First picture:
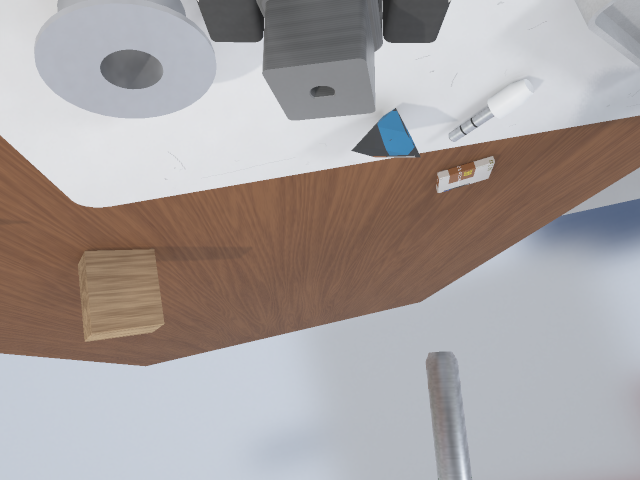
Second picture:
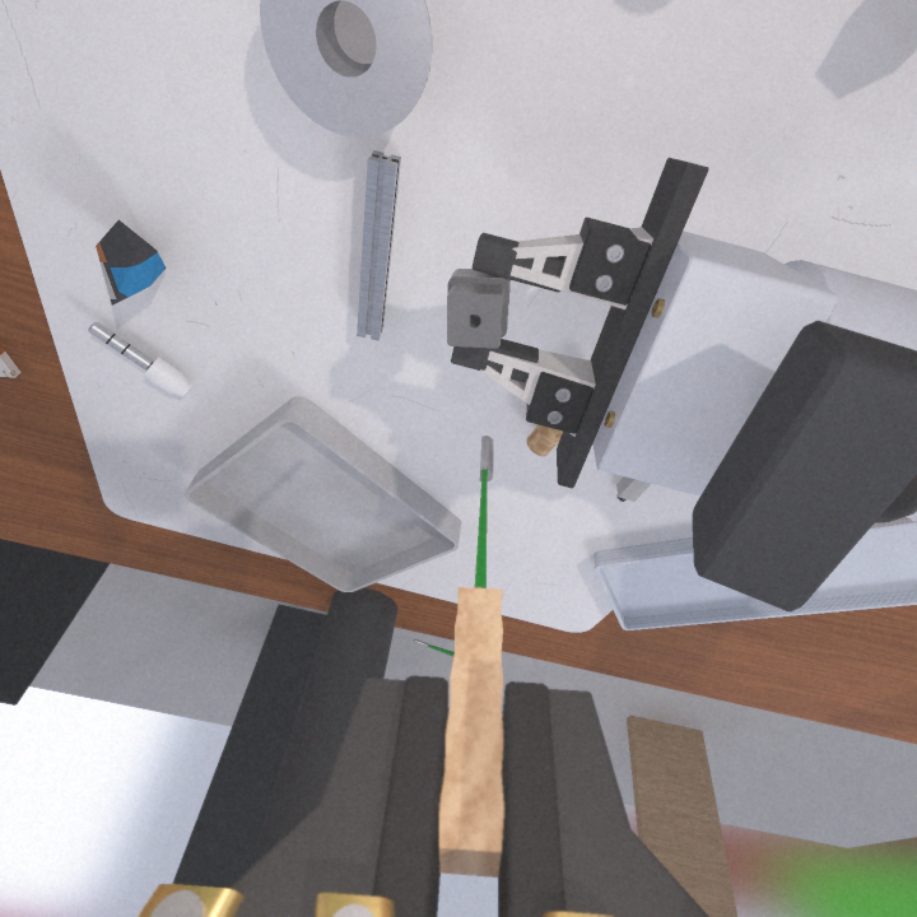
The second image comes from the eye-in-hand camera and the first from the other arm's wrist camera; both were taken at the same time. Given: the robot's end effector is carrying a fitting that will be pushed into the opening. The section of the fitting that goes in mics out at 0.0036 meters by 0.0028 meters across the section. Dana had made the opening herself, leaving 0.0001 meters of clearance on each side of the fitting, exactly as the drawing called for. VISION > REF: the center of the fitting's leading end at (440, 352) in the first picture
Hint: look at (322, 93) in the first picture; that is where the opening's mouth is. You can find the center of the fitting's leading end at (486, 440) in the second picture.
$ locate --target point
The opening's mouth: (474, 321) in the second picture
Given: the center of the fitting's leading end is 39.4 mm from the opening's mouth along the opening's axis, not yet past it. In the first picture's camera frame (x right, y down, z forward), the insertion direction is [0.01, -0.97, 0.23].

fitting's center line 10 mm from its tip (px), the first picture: (451, 445)
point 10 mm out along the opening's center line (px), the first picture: (322, 152)
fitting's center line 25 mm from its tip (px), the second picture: (483, 509)
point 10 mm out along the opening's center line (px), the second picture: (470, 332)
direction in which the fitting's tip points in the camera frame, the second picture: [0.06, -0.58, 0.81]
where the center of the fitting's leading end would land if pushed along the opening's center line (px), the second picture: (495, 374)
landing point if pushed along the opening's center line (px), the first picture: (425, 54)
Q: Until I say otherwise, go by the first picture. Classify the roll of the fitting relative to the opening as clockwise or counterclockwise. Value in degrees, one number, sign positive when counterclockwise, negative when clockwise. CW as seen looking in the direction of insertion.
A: 0
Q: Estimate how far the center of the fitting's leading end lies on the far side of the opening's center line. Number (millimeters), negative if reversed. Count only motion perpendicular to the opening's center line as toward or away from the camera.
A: -8
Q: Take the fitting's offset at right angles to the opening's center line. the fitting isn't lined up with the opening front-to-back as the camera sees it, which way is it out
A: forward, toward the camera
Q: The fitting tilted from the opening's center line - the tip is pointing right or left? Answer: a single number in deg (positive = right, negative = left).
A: -3
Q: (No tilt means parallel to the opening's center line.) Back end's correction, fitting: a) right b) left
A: b
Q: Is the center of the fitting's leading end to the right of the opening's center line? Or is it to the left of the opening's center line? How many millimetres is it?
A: 15 mm right
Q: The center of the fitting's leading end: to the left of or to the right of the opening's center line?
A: right
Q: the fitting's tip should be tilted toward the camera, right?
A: yes
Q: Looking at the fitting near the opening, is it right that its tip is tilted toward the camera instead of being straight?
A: No
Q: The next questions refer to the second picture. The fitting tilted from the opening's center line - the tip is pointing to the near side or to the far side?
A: near side
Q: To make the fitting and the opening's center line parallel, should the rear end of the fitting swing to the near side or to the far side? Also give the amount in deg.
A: 3° to the near side
